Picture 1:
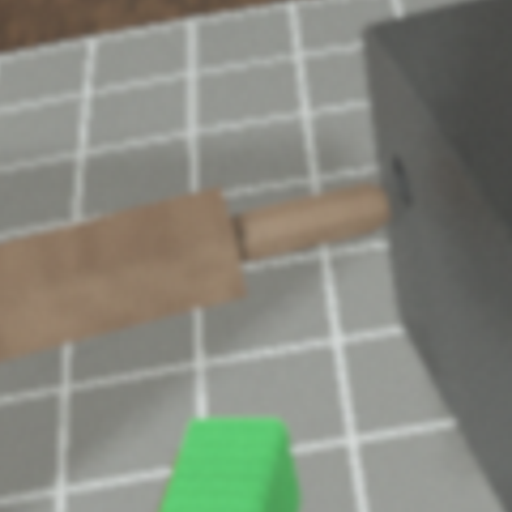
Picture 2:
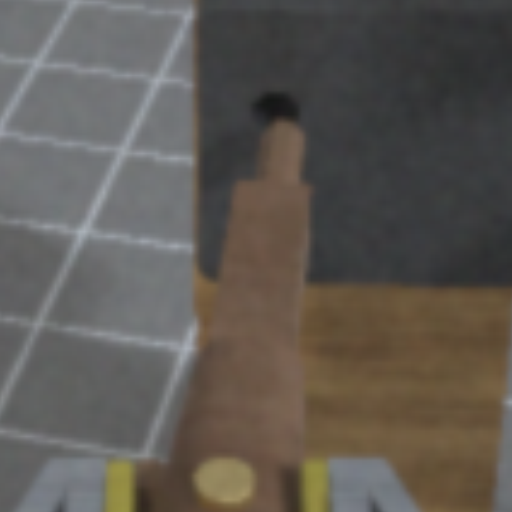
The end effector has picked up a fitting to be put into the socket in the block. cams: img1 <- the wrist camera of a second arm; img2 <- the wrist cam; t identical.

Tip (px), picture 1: (385, 204)
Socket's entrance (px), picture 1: (402, 181)
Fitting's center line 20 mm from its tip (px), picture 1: (177, 255)
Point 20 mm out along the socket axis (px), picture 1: (198, 242)
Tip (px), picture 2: (284, 132)
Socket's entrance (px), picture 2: (275, 112)
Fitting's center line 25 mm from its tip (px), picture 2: (263, 273)
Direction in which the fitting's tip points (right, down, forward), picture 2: [0.11, -0.51, 0.85]
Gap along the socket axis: 2.1 mm
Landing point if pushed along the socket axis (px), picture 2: (284, 121)
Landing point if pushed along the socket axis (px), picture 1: (406, 198)
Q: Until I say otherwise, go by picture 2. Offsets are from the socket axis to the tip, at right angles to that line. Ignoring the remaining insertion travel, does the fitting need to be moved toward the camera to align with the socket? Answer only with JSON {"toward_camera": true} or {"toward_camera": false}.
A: {"toward_camera": true}
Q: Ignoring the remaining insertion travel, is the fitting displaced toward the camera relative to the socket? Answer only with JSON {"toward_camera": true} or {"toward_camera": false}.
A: {"toward_camera": false}
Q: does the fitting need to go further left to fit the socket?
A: yes
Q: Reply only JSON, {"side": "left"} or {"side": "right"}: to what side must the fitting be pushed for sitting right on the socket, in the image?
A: {"side": "left"}
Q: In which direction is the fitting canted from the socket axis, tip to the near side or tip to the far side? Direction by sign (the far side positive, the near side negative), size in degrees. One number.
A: 0.4
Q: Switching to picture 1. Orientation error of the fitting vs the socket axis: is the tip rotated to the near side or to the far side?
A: Near side
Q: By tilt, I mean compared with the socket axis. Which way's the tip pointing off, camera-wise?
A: Toward the camera.
